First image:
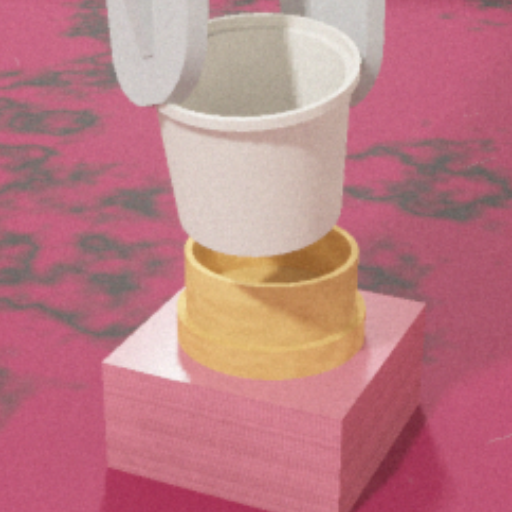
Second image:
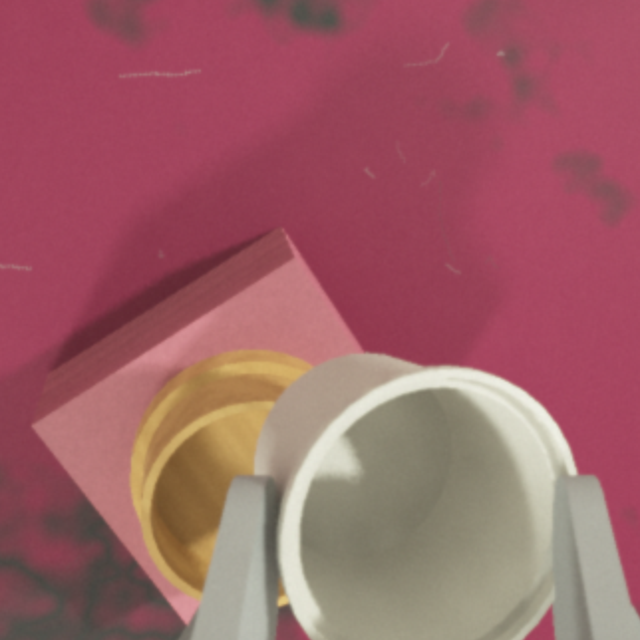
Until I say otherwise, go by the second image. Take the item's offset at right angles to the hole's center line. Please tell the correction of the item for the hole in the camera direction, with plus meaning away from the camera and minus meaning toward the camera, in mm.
+12 mm

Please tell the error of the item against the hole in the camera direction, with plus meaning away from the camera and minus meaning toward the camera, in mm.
-12 mm

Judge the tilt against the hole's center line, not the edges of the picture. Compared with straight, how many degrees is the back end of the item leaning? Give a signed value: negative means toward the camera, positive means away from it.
-5°

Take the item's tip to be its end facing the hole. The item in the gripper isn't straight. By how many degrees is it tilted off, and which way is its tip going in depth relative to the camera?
5°, tip away from the camera

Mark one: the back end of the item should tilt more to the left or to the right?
left

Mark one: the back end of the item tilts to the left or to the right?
right

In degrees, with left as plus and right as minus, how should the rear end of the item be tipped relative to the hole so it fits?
+10°

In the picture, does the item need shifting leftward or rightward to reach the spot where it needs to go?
It needs shifting leftward.
